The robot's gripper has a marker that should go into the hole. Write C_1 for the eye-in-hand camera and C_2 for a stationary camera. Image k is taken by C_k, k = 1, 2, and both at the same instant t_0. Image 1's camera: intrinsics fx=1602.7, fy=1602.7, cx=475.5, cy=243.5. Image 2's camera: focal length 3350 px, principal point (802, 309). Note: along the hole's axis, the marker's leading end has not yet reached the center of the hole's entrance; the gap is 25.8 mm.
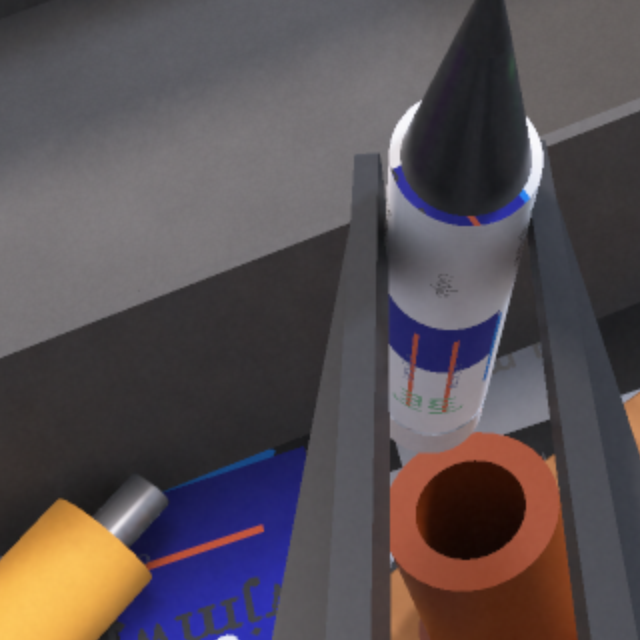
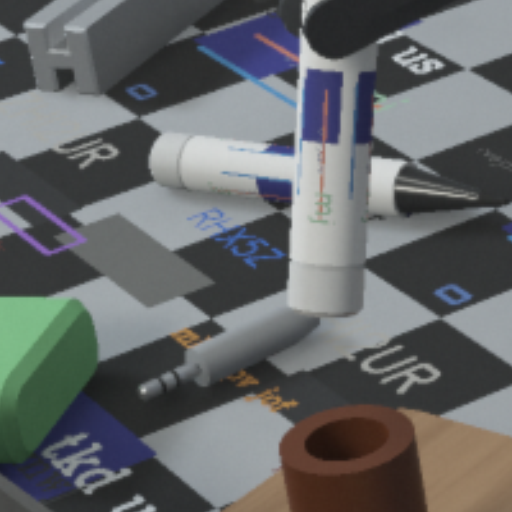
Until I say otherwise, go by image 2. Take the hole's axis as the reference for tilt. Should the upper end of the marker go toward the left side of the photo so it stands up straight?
Yes
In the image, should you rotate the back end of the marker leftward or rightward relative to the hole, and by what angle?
Leftward, 13°
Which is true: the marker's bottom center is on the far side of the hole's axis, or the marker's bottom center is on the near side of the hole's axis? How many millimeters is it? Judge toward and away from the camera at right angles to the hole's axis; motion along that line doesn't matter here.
Near side, 1 mm
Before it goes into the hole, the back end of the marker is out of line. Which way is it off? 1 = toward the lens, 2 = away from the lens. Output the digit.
2
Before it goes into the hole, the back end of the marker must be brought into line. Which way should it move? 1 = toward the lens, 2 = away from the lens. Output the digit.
1
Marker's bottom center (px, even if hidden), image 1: (428, 404)
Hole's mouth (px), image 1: (470, 509)
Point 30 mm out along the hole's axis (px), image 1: (425, 385)
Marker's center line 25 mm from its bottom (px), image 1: (439, 331)
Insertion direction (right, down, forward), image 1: [0.18, 0.62, 0.76]
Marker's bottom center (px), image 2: (325, 311)
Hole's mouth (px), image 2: (346, 439)
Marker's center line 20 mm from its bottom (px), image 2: (331, 197)
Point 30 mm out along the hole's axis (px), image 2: (320, 289)
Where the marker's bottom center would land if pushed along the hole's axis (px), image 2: (347, 440)
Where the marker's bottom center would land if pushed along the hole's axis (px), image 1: (466, 509)
